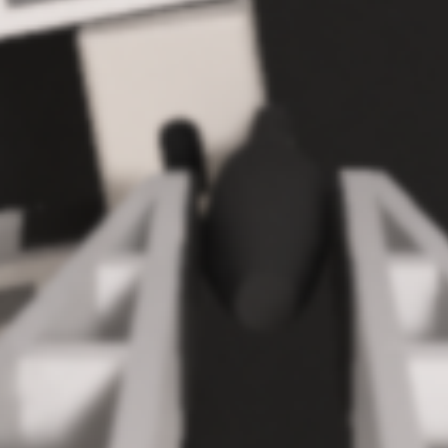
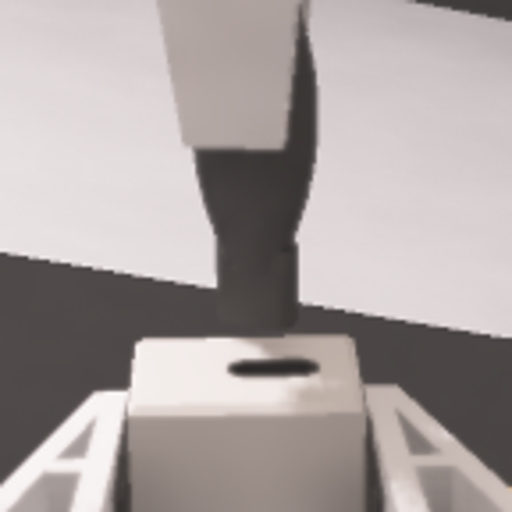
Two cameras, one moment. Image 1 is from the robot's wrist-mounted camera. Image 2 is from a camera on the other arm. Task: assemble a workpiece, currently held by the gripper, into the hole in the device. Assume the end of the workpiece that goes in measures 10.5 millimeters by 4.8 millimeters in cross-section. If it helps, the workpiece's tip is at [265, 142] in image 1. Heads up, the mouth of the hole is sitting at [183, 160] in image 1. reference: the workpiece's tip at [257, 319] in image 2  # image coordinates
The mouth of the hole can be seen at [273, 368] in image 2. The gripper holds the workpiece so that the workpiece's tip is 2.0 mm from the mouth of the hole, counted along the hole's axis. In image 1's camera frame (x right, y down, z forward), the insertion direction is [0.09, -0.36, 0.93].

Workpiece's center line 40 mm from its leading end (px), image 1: [265, 285]
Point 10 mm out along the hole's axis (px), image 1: [180, 191]
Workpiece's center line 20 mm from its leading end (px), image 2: [255, 164]
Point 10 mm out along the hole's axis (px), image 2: [272, 290]
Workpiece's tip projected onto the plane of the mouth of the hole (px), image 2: [257, 333]
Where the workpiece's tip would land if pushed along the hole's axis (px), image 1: [265, 136]
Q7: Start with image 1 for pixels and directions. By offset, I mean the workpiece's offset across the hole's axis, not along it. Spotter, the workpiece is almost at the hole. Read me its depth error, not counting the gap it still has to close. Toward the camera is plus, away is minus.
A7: +3.5 mm
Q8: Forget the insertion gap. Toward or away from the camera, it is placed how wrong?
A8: Too much toward the camera
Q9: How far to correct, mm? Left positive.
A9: 9.6 mm
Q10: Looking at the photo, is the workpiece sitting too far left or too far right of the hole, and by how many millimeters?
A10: Too far right, 9.6 mm
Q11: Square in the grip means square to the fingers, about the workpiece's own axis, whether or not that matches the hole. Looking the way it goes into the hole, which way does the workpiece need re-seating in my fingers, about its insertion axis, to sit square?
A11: Counterclockwise
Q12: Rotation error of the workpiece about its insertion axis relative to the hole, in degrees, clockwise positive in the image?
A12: +24.3
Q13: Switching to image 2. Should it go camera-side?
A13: Yes.
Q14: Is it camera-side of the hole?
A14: No.
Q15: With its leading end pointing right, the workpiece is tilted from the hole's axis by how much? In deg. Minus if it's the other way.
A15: 0.0
